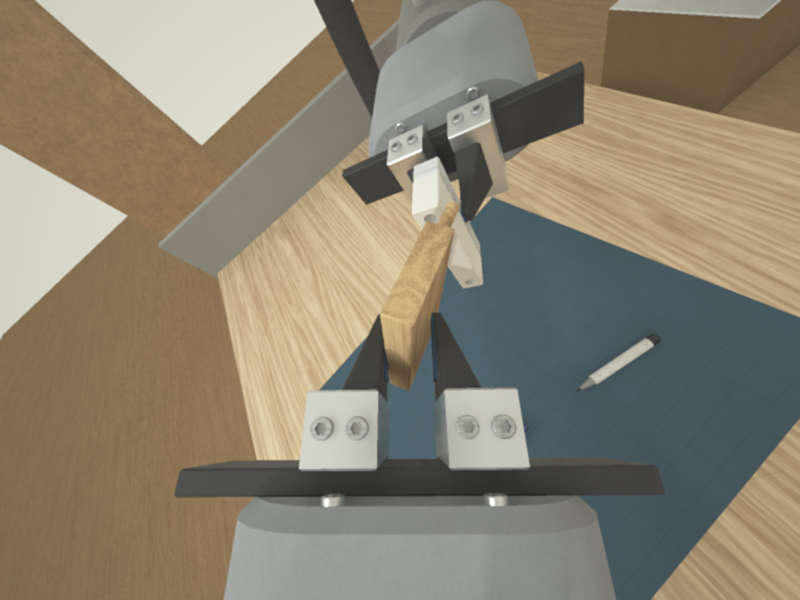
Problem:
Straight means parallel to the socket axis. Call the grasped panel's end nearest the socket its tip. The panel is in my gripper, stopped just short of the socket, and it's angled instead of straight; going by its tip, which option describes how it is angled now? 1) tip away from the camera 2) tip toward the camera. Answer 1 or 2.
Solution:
1

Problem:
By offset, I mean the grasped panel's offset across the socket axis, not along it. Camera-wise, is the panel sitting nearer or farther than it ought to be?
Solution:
nearer

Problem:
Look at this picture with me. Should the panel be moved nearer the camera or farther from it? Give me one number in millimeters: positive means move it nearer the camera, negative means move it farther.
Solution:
-5.8 mm

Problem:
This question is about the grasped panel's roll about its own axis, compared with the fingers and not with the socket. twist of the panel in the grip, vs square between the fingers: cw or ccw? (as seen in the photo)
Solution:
cw

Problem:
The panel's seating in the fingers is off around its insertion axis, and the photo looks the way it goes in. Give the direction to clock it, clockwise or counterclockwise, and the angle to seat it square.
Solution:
counterclockwise, 2°

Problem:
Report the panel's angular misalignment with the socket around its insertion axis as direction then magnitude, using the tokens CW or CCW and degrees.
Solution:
CW 27

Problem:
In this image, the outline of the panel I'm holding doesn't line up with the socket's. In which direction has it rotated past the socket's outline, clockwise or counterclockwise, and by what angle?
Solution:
Clockwise, 27°.

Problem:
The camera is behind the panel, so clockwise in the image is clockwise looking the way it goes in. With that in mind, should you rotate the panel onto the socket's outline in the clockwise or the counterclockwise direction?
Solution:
Rotate it in the counterclockwise direction.

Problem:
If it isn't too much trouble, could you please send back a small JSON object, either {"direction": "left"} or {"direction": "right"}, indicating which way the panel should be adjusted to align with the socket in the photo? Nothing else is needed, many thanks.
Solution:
{"direction": "right"}

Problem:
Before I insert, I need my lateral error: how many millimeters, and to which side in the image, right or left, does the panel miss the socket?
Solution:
3.1 mm, left

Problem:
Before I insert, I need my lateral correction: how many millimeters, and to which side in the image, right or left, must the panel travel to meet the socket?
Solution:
3.1 mm, right

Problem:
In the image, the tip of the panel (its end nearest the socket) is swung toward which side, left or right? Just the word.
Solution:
right

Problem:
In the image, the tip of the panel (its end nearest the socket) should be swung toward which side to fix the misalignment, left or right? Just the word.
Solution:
left

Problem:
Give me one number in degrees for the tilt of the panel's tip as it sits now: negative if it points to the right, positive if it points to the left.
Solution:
-18°
